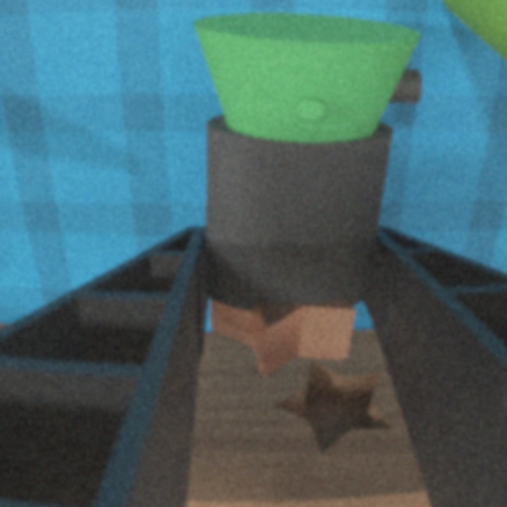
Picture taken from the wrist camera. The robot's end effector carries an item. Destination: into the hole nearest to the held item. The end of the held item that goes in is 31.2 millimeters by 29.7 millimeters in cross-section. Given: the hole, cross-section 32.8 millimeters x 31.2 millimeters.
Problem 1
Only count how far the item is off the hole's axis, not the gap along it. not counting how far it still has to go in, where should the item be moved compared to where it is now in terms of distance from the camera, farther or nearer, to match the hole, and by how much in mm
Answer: farther, 5.8 mm
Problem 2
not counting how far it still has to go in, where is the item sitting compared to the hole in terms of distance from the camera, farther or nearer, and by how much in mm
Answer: nearer, 5.8 mm
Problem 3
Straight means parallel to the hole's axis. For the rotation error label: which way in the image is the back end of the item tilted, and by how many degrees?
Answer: Right, 1.7°
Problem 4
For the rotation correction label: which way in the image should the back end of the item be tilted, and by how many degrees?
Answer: Left, 1.7°
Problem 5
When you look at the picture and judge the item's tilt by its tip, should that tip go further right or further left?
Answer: The tip should go further right.
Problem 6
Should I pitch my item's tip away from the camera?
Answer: Yes.
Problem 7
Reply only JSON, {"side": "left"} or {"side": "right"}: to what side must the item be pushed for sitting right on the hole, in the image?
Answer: {"side": "right"}
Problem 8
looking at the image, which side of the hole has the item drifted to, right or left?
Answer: left
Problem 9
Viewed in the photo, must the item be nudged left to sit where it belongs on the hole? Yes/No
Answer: No
